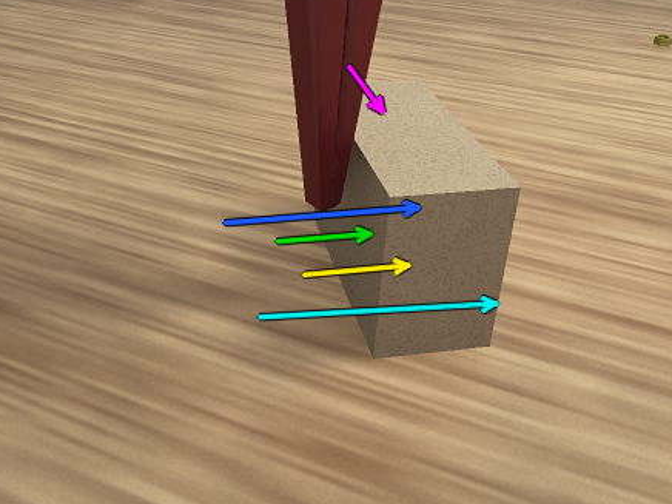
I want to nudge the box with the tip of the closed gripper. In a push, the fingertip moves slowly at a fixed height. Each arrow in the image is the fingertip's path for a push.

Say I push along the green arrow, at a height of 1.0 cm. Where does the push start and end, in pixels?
From [278, 241] to [370, 233]

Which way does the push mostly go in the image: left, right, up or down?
right

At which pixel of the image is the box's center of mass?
[398, 205]

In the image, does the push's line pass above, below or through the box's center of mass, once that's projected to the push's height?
Above it

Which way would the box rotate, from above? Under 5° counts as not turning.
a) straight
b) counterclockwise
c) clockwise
c
